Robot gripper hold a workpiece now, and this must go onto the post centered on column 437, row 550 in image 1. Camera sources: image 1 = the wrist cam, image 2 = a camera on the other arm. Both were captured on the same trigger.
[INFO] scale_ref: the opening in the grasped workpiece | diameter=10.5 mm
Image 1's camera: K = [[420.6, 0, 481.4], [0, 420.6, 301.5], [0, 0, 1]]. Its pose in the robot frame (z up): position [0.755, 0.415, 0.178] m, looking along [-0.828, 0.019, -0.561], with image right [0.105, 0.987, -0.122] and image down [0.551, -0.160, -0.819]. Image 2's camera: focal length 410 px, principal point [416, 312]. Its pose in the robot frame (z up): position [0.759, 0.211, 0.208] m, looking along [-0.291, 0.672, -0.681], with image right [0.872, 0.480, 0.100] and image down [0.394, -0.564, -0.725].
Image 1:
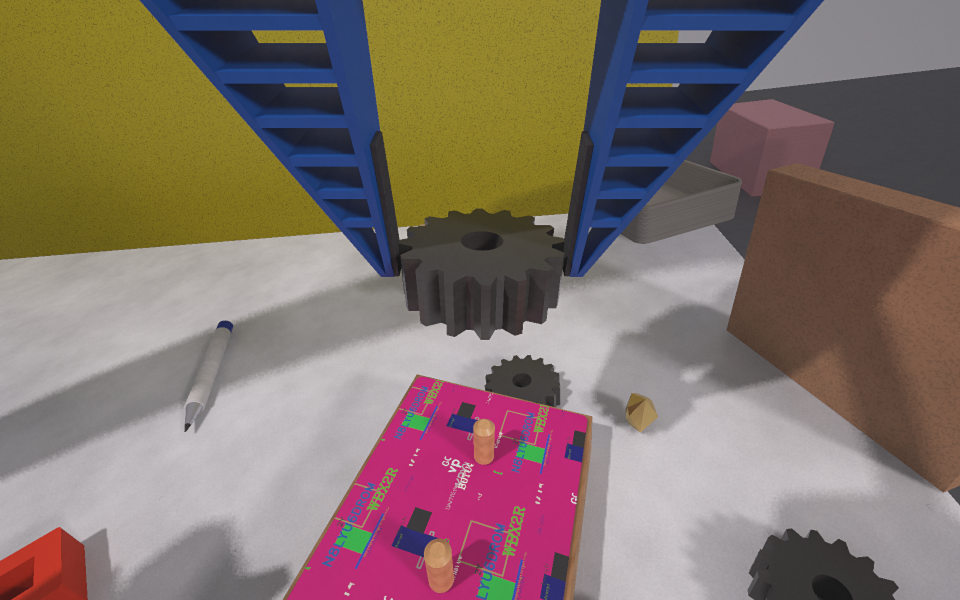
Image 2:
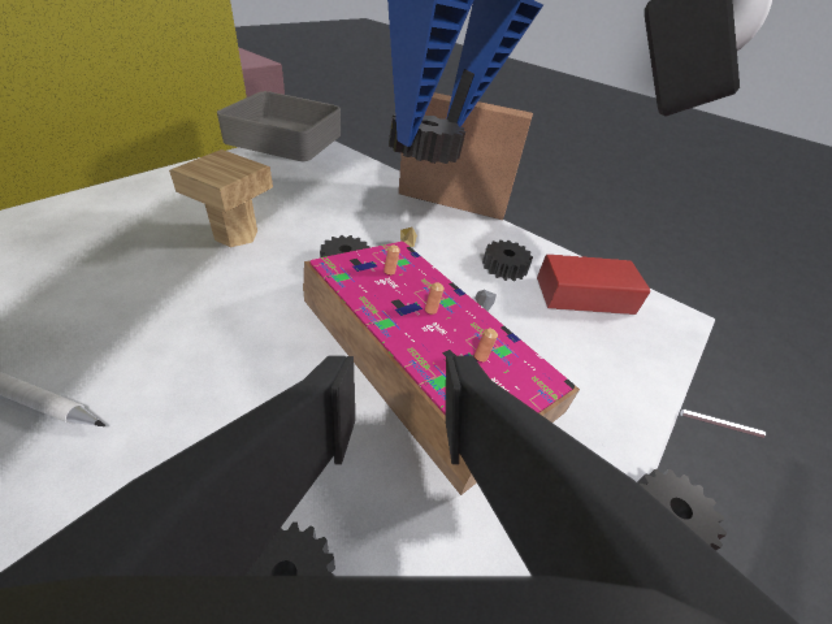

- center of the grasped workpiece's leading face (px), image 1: [481, 290]
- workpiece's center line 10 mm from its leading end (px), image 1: [481, 257]
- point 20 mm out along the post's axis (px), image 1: [432, 515]
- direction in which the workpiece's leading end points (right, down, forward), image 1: [-0.01, 0.82, 0.57]
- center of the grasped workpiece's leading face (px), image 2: [424, 150]
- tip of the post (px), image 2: [438, 284]
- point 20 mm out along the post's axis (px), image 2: [446, 256]
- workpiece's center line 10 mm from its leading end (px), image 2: [427, 131]
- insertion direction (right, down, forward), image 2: [-0.20, 0.77, 0.61]
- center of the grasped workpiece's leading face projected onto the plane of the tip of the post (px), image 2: [402, 252]
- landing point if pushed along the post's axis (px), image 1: [481, 442]

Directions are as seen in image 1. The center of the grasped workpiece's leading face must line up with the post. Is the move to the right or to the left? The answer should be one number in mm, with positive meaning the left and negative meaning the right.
15.8

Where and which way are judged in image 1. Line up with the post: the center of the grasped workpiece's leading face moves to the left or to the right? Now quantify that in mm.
left, 15.8 mm

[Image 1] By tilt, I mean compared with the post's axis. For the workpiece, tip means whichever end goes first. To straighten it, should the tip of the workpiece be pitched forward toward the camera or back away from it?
The tip should be pitched back away from the camera.

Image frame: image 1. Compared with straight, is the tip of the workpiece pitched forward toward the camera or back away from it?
The tip is pitched forward toward the camera.

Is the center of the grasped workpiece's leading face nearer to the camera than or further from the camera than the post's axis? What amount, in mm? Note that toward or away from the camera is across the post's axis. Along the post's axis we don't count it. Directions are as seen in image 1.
further, 35.1 mm
